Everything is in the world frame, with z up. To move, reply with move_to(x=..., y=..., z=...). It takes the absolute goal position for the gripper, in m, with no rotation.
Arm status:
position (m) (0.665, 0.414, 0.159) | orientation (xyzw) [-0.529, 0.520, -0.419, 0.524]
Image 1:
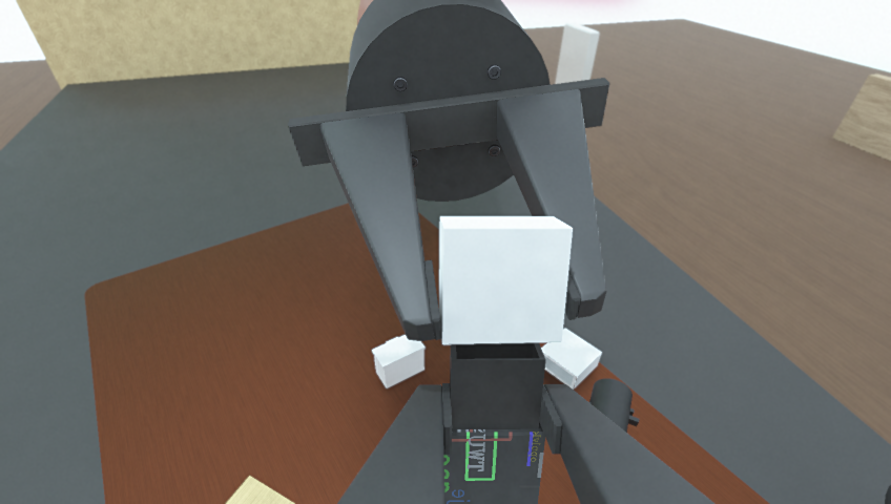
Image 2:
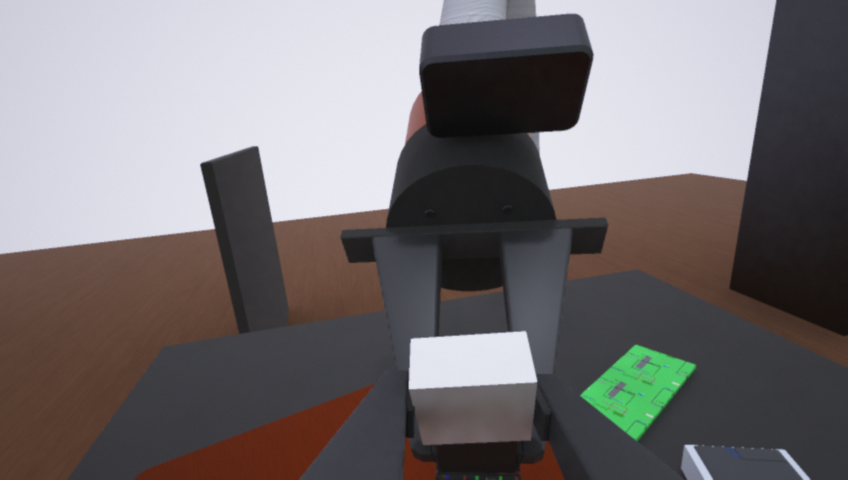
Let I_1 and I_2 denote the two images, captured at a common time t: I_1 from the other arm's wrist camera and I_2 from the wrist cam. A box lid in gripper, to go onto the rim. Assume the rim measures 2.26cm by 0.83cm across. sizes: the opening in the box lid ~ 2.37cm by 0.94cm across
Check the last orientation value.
[-0.529, 0.520, -0.419, 0.524]
